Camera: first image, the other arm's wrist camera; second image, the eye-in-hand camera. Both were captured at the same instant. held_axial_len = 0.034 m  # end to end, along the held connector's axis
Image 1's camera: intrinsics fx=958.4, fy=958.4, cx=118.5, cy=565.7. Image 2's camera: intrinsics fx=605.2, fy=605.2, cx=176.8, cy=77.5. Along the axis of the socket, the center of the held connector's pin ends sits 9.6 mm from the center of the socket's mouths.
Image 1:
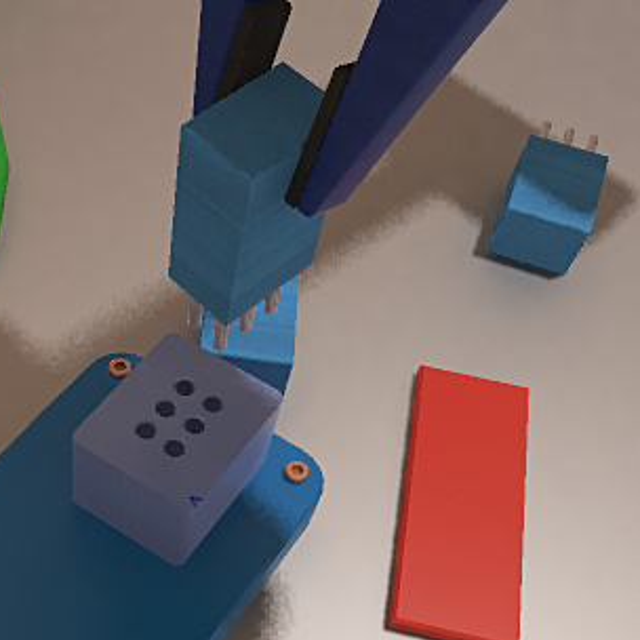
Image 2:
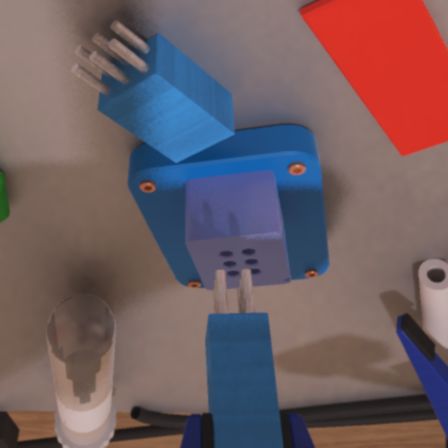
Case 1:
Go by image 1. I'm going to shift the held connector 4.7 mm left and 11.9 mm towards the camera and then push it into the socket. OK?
No. Tilt the held connector's back end 4 degrees away from the camera, pivoting on its tip. Roll it 13 degrees counterclockwise, as seen from its back end. Then make that move, and push it straight in.
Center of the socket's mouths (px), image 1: (180, 416)
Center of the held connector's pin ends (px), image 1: (232, 315)
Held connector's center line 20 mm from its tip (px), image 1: (251, 210)
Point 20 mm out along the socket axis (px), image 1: (196, 318)
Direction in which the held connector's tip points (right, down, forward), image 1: [-0.01, 0.42, 0.91]
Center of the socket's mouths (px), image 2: (240, 263)
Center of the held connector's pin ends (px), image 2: (231, 280)
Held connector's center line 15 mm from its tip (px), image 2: (237, 358)
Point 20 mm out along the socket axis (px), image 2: (246, 353)
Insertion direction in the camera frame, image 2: [0.01, -0.73, 0.68]
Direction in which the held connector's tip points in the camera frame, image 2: [-0.02, -0.78, 0.62]
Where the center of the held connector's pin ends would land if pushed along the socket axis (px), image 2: (228, 237)
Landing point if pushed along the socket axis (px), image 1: (222, 361)
